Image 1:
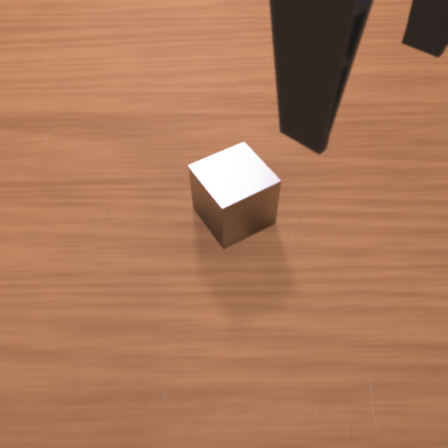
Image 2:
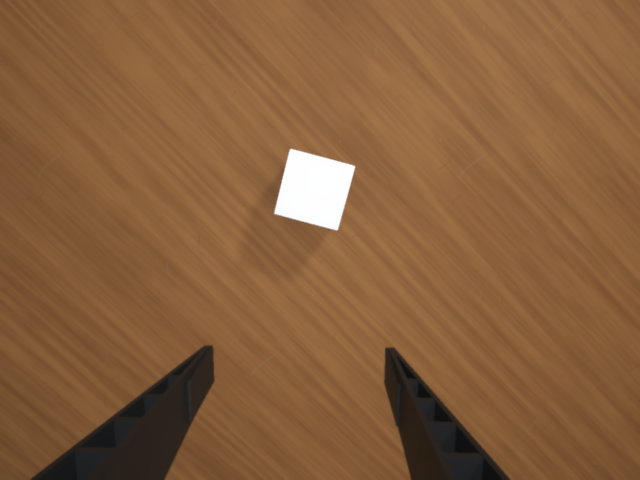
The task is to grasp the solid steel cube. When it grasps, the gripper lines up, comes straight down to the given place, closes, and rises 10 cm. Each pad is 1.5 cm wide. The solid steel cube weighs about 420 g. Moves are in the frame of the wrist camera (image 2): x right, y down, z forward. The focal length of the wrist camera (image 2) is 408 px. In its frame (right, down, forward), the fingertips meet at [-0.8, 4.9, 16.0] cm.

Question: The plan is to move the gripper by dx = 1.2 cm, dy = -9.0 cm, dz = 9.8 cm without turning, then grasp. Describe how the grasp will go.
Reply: It's held firmly, and lifts cleanly.

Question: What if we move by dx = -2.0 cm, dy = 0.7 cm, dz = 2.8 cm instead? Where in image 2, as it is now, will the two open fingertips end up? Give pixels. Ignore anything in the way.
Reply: [186, 361] and [331, 362]
